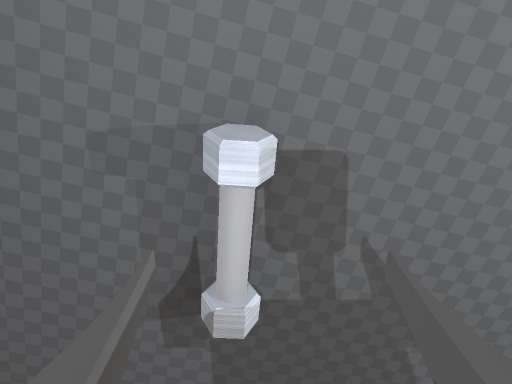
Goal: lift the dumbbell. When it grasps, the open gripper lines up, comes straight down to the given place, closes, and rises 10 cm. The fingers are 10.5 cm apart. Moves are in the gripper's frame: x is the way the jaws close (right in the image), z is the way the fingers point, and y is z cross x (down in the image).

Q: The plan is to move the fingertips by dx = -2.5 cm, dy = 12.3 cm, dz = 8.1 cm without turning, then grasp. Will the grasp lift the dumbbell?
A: No.

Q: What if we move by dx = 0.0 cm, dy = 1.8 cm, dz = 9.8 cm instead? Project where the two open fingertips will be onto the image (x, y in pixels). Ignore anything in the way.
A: (190, 197) and (335, 198)

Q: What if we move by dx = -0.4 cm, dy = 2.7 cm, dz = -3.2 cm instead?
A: (132, 362) and (390, 362)
